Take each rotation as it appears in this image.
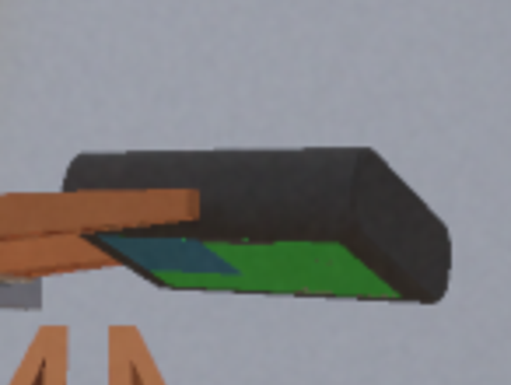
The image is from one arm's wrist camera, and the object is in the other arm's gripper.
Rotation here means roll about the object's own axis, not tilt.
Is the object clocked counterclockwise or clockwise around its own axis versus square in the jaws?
Clockwise
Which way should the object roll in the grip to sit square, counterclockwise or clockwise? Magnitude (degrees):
17° counterclockwise
